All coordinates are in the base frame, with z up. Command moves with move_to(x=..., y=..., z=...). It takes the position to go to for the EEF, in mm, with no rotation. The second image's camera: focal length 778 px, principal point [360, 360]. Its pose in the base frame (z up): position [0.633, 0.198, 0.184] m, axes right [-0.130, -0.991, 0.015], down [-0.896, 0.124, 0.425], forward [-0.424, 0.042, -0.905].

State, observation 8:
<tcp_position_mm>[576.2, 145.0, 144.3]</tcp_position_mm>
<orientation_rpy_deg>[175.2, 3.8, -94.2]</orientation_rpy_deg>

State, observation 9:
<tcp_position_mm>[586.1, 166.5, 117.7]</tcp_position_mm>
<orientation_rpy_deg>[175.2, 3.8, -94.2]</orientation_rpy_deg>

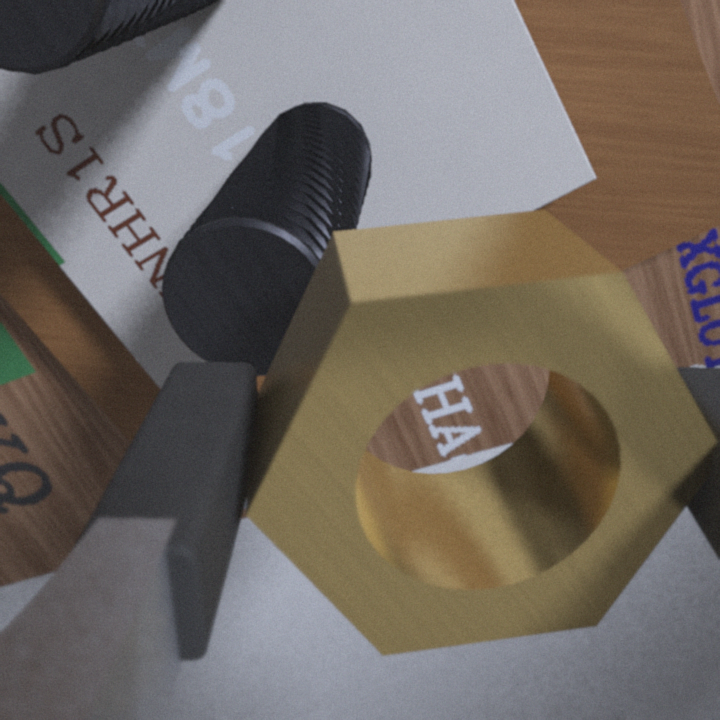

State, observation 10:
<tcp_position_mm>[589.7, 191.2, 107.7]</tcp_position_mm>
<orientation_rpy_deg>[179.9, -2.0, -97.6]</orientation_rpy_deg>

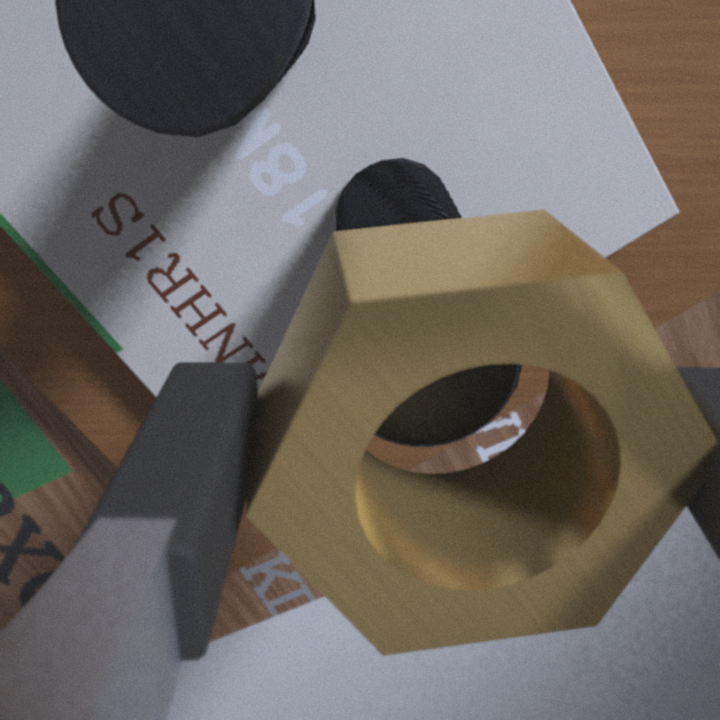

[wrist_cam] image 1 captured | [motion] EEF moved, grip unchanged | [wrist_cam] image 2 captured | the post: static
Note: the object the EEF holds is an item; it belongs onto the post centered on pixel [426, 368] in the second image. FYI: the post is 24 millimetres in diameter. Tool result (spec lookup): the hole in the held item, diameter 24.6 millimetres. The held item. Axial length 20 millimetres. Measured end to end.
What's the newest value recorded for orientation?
[179.9, -2.0, -97.6]
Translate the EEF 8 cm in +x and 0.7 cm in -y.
move_to(x=669.7, y=184.2, z=107.7)
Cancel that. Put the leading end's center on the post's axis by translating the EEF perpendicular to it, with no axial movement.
move_to(x=589.6, y=192.9, z=107.7)
